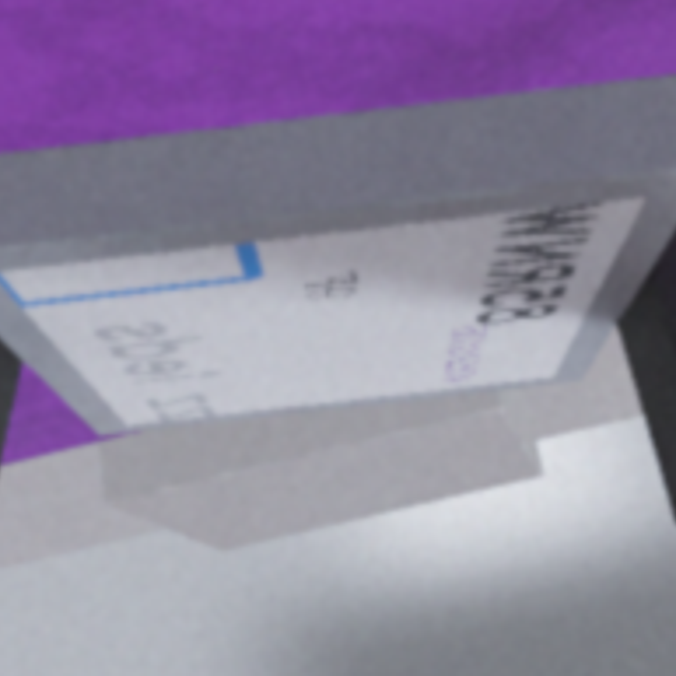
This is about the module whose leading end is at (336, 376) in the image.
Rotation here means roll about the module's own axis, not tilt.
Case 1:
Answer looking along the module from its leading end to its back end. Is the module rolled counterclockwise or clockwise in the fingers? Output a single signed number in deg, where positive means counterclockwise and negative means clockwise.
-6
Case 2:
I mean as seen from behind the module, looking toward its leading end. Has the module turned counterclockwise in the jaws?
Yes
